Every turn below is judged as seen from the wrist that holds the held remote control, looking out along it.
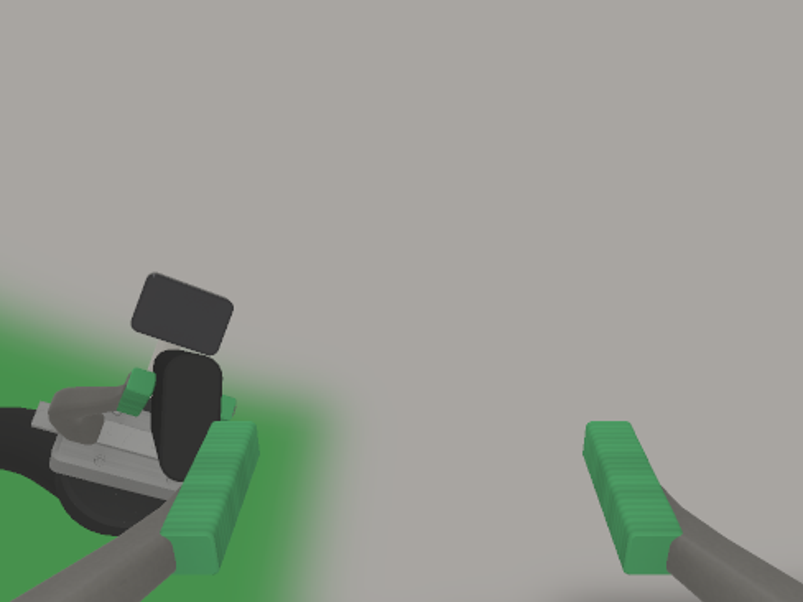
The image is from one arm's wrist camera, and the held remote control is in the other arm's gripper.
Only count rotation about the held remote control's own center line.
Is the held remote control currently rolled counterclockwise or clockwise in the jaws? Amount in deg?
clockwise, 16°
